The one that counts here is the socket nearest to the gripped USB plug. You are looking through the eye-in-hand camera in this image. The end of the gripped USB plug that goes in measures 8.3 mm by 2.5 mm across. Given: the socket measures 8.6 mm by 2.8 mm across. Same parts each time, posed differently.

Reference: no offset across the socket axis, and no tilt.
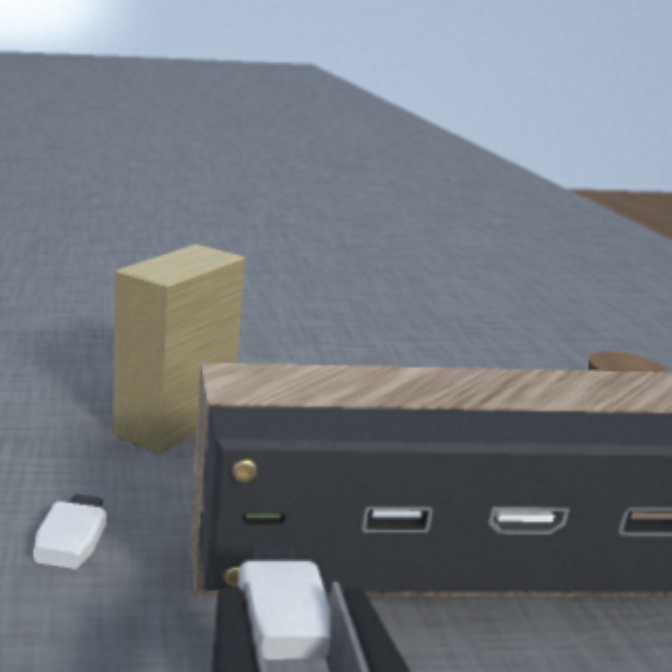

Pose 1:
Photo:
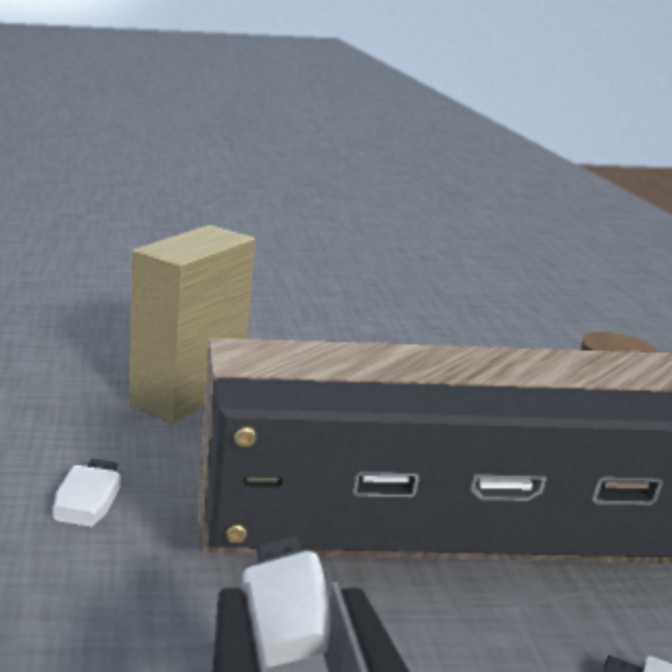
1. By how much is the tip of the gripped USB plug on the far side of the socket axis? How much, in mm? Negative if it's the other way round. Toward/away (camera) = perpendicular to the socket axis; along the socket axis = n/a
-4

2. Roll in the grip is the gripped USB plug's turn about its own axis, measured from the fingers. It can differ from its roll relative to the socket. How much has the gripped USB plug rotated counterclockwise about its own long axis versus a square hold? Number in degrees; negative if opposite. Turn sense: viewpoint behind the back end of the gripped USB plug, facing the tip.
23.6

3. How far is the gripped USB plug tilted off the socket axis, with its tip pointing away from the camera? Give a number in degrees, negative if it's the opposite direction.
-1.6

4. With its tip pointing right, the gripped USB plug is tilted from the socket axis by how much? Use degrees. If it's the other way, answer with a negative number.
2.4

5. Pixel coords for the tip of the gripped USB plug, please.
(278, 545)

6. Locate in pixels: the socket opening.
(263, 481)

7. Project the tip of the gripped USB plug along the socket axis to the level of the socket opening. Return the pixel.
(262, 466)

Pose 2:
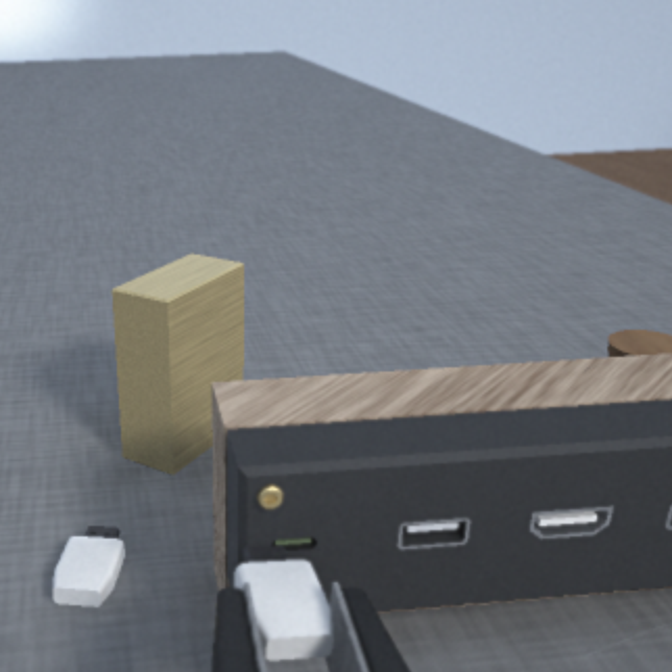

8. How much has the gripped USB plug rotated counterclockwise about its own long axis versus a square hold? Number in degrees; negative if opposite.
0.4

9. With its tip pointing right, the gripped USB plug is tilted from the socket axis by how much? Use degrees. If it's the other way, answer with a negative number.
-2.6

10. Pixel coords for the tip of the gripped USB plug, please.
(263, 550)

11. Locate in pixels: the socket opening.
(294, 544)

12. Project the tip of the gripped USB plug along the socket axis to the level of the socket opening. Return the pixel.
(263, 549)
